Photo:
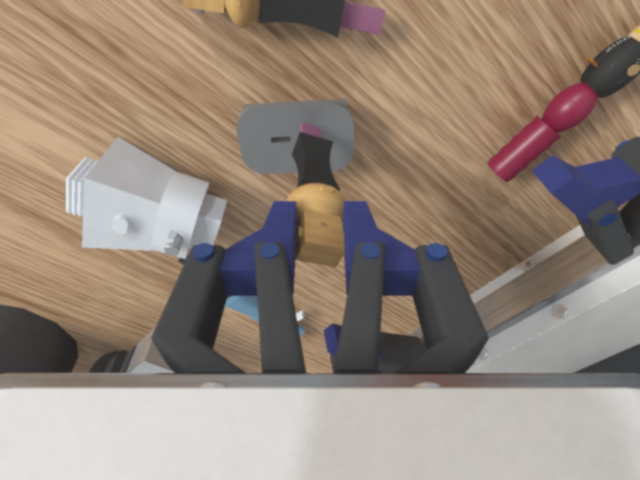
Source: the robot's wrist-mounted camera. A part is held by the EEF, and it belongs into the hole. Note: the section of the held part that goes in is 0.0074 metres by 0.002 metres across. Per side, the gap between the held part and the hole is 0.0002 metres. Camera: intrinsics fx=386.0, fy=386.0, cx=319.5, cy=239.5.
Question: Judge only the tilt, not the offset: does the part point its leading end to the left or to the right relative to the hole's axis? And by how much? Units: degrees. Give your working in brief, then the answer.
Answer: Leading end at (310, 126)
50 mm back along its center line: (318, 218)
If it were straight, that would be at (309, 206)
The difference has a component of 9.9 px to the right
At about 3.54 px/mm, that's 9.9 / 3.54 = 2.8 mm
Its back end leans asin(2.8 / 50) = 3° that way, so its leading end points to the left
=> 3° left
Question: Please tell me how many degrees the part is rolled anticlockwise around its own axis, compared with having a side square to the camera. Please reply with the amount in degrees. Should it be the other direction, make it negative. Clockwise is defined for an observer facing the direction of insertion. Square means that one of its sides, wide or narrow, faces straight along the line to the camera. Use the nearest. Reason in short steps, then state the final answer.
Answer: Across its leading end, its midline runs from (301, 124) to (319, 129)
Square to the camera, that would run from (300, 127) to (320, 126)
So it's rolled about 23° clockwise
=> -23
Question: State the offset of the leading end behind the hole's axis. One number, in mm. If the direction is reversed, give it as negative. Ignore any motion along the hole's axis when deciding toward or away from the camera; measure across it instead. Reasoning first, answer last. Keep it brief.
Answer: Leading end at (310, 126), hole at (280, 139)
Gap along the axis ≈ 1.4 mm
Pushed straight in, it lands at (310, 125)
Its miss has a component of 17.2 px toward the viewer
Scale that way ≈ 2.43 px/mm
Offset = 17.2 / 2.43 = 7.1 mm
=> -7.1
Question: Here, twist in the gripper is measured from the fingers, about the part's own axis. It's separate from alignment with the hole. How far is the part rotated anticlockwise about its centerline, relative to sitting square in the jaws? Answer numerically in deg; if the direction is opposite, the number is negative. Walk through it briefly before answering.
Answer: Across its leading end, its midline runs from (301, 124) to (319, 129)
Square in the fingers, that would run from (300, 127) to (320, 126)
So it's rolled about 20° clockwise
=> -20
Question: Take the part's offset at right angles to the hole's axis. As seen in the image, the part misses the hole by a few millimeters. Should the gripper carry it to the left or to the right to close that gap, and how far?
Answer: To the left, 10.9 mm
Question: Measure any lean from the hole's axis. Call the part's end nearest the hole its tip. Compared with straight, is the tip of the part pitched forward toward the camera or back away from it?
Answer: The tip is pitched forward toward the camera.
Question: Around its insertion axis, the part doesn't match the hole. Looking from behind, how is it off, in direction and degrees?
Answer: Clockwise by 23°
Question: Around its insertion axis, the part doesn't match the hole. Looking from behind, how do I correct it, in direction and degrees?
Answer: Counter-clockwise by 23°
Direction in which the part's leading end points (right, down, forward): [-0.06, -0.73, 0.69]
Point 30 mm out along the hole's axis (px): (275, 182)
